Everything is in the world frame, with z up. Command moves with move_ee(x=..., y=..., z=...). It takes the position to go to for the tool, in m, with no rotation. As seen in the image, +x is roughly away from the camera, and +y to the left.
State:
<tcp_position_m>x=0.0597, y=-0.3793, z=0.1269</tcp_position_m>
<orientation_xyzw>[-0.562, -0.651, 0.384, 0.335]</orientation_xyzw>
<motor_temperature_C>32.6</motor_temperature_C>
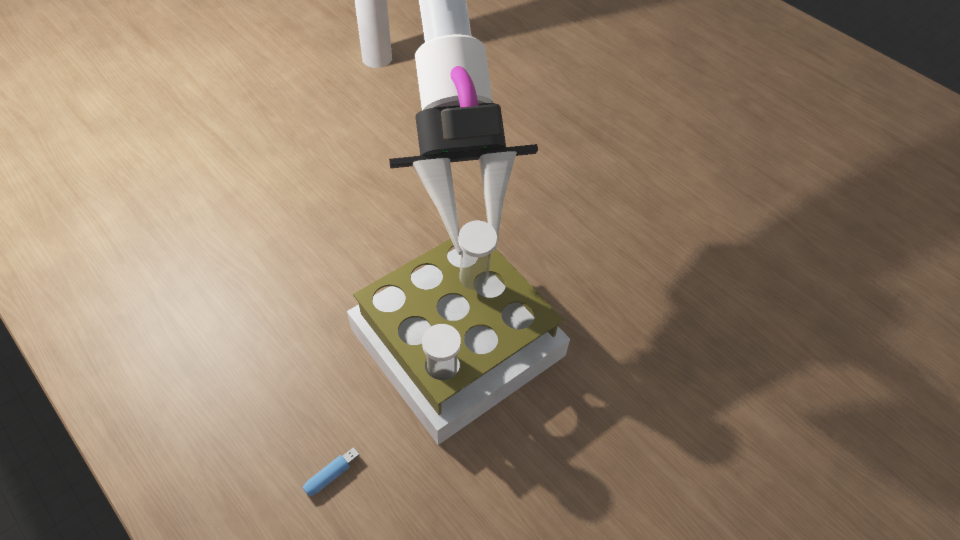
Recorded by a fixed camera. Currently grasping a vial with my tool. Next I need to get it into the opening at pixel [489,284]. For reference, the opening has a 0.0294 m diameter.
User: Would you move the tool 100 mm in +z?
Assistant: move_ee(x=0.0597, y=-0.3793, z=0.2269)
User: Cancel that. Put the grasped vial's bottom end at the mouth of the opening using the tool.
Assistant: move_ee(x=0.0610, y=-0.3940, z=0.1145)
